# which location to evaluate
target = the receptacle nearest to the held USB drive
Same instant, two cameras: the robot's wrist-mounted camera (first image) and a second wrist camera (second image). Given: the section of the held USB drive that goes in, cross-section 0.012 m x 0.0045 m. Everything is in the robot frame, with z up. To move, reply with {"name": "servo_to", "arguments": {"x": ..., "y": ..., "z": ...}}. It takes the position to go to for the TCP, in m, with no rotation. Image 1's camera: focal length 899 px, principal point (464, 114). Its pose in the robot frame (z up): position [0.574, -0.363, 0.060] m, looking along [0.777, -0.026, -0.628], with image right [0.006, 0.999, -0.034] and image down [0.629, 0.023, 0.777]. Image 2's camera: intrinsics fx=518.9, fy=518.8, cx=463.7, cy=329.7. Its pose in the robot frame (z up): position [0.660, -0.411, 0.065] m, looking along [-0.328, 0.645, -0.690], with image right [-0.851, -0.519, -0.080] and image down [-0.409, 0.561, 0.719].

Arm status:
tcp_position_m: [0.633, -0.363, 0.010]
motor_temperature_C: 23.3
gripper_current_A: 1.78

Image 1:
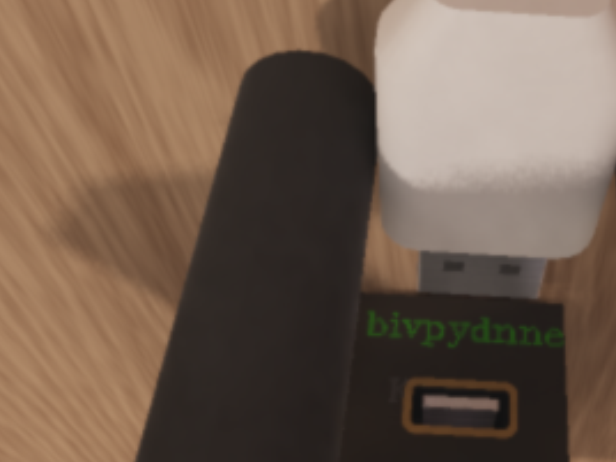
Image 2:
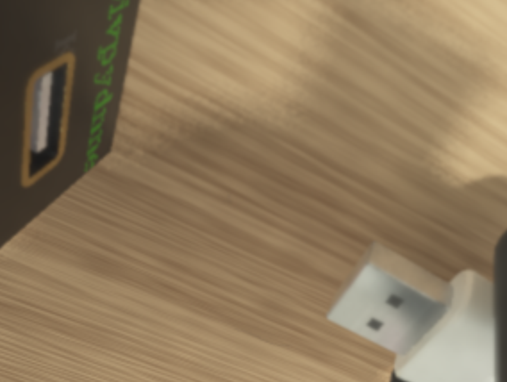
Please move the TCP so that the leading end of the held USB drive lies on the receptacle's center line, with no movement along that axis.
{"name": "servo_to", "arguments": {"x": 0.633, "y": -0.363, "z": 0.010}}

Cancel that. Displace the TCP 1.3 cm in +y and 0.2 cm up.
{"name": "servo_to", "arguments": {"x": 0.633, "y": -0.350, "z": 0.012}}
